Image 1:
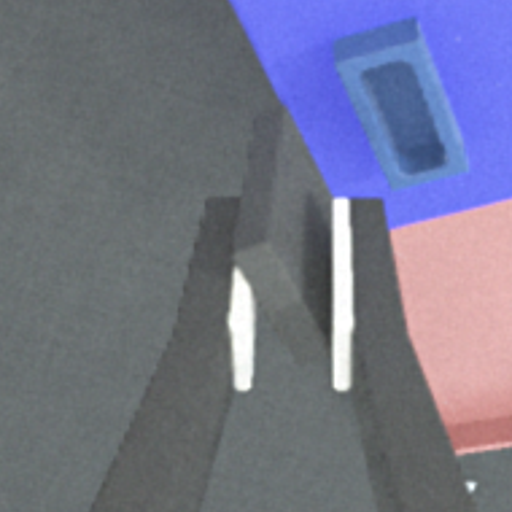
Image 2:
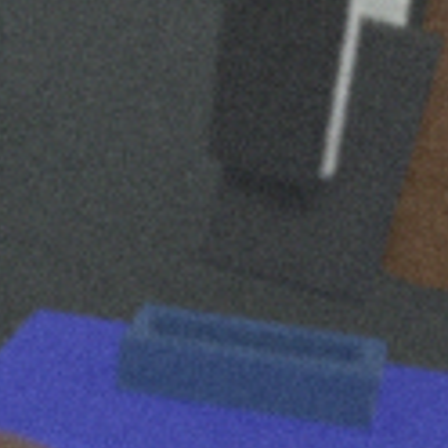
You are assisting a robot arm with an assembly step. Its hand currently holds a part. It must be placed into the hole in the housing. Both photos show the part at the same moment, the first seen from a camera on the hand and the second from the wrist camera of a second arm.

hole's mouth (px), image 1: (405, 121)
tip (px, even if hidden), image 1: (296, 158)
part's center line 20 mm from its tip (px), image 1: (290, 236)
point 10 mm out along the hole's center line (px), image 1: (409, 162)
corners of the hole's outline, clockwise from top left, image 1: (356, 73), (407, 58), (450, 166), (402, 179)
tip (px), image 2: (284, 278)
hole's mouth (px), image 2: (256, 337)
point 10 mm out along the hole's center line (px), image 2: (266, 260)
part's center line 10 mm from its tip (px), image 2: (303, 207)
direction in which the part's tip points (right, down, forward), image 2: [-0.20, 0.89, 0.41]
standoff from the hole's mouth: 0.0025 m
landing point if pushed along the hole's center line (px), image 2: (281, 296)
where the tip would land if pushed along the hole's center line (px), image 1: (297, 148)
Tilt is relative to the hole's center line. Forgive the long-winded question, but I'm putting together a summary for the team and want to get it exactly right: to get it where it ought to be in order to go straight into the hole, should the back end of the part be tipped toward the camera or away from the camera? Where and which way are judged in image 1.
Away
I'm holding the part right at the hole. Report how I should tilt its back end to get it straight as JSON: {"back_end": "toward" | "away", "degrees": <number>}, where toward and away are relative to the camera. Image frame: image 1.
{"back_end": "away", "degrees": 7}
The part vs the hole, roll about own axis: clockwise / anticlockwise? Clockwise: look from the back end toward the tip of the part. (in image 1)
anticlockwise
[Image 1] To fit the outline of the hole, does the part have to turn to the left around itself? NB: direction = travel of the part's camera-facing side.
no
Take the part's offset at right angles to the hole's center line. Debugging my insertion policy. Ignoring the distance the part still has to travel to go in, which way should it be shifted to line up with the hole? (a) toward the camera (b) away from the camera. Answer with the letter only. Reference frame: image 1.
a
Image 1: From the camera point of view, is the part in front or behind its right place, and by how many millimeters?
Behind, 5.1 mm
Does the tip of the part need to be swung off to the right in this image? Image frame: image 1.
No.
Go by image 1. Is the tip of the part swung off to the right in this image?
Yes.
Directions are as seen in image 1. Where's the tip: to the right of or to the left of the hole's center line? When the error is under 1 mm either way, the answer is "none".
left
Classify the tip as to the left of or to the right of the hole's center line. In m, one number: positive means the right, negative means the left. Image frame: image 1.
-0.0192
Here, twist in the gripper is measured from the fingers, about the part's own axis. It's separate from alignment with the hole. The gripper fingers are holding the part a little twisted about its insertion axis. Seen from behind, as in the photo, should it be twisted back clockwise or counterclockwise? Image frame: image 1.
Clockwise
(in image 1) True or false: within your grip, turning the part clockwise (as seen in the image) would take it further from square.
False
